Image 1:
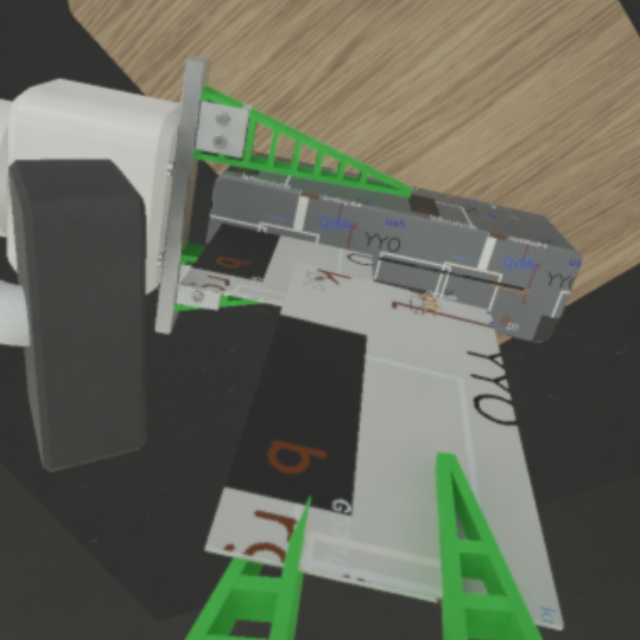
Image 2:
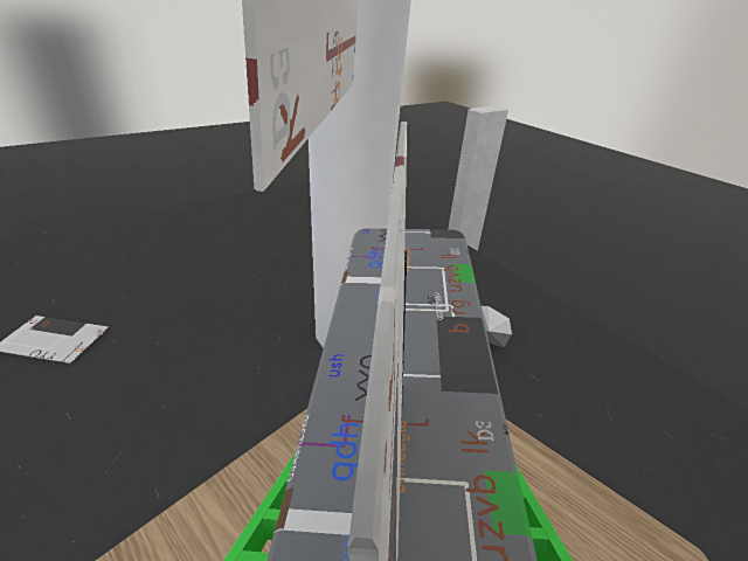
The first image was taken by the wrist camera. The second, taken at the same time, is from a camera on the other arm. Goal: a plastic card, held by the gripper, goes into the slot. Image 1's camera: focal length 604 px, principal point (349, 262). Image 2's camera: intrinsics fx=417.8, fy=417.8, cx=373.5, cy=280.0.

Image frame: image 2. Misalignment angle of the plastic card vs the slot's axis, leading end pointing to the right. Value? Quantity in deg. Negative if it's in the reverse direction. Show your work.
Leading end at (321, 119)
10 mm back along its center line: (323, 40)
If it were straight, that would be at (314, 40)
The difference has a component of 9.4 px to the right
At about 7.61 px/mm, that's 9.4 / 7.61 = 1.2 mm
Its back end leans asin(1.2 / 10) = 7° that way, so its leading end points to the left
So: -7
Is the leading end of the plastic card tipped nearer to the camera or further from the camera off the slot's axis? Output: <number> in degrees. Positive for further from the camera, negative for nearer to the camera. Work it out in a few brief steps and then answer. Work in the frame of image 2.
If it were straight, the plastic card would be seen about 78° from end-on
It's seen about 75° from end-on
Its back end leans 78 - 75 = 3° nearer to the camera, so its leading end points further from the camera
So: 3
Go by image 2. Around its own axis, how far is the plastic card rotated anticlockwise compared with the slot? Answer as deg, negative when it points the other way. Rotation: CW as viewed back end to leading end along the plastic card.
-2
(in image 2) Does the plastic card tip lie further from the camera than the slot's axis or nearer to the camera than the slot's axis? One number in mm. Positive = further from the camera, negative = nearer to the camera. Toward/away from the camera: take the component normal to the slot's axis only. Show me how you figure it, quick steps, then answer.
Image 2: leading end at (321, 119), slot at (403, 300)
Image 1: leading end at (393, 287), slot at (452, 274)
Let g be the gap along the axis, d the offset away from image 2's camera, and s the offset to the right in image 2
s ≈ -14.4 mm
In image 2 it looks 25.9 mm out along the axis: 0.81 g + 0.58 d + 0.05 s = 25.9
In image 1 it looks -16.0 mm across the axis (right is positive): 0.88 d - 0.47 s = -16.0
Solving: g = 51.4 mm, d = -25.9 mm
So: -25.9
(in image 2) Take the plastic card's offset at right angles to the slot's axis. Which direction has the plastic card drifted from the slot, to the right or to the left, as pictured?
It has drifted to the left.
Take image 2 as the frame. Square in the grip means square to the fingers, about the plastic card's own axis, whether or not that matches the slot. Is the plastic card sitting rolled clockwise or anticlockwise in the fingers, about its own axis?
clockwise
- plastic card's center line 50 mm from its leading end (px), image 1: (390, 417)
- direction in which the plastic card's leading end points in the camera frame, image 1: [0.08, -0.48, 0.88]
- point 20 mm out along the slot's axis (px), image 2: (404, 232)
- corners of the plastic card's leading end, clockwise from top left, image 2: (347, 86), (351, 87), (268, 187), (259, 185)
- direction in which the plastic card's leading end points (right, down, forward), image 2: [-0.10, 0.81, 0.57]
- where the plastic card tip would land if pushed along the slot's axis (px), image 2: (343, 374)
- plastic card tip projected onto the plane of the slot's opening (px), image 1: (387, 227)
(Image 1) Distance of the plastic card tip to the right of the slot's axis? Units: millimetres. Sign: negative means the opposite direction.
-18.5
